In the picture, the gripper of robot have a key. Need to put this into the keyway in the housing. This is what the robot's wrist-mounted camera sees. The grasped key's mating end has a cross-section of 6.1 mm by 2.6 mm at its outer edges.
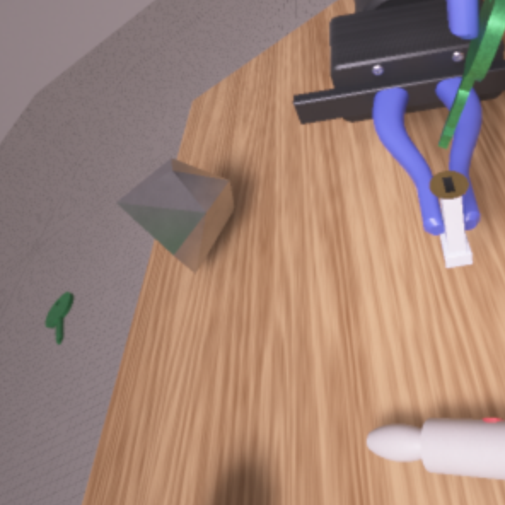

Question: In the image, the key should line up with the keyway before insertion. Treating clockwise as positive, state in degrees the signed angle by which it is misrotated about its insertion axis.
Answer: +16°
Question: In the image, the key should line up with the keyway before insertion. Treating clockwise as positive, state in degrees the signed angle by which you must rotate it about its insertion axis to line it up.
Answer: -16°
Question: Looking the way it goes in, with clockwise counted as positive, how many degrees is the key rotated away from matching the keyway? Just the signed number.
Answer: +16
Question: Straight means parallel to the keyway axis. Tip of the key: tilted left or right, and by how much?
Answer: Left by 22°
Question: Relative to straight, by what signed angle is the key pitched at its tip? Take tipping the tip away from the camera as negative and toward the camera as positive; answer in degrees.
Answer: +2°
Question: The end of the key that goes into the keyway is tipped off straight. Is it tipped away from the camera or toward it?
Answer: toward
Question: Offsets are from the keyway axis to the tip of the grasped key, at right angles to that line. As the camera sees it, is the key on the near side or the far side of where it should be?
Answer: the near side
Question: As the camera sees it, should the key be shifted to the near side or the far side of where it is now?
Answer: the far side
